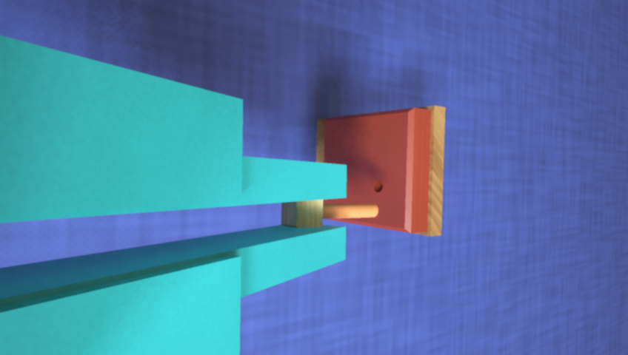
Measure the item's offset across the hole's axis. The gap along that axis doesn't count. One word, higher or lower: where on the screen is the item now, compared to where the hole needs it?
lower

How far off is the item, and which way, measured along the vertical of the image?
9.1 mm toward the bottom

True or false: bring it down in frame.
False

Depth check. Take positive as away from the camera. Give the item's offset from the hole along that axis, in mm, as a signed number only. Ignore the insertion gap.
-20.6

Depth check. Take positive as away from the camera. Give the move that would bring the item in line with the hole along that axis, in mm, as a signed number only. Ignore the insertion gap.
+20.6

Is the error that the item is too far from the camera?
No
